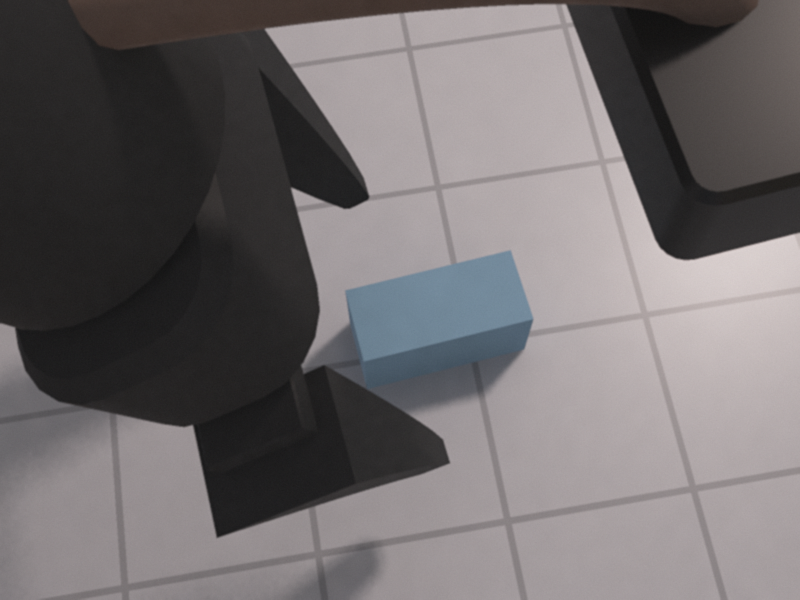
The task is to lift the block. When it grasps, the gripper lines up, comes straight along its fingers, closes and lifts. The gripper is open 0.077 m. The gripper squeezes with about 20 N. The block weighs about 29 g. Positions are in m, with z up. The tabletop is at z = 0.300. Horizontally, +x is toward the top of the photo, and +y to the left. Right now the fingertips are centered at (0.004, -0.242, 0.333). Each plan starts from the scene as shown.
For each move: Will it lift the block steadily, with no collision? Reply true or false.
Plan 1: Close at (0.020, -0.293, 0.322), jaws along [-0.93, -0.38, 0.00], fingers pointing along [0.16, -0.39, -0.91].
false
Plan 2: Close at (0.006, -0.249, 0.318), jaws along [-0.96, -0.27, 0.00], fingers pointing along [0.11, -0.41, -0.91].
true
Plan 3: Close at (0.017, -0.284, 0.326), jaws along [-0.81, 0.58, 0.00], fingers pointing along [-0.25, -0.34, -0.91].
false
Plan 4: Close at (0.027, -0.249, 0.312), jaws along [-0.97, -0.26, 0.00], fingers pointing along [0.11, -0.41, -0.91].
true
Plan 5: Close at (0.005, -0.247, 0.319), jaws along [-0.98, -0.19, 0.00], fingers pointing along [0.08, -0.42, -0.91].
true
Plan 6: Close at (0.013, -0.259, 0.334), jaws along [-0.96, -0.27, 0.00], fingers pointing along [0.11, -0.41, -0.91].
false
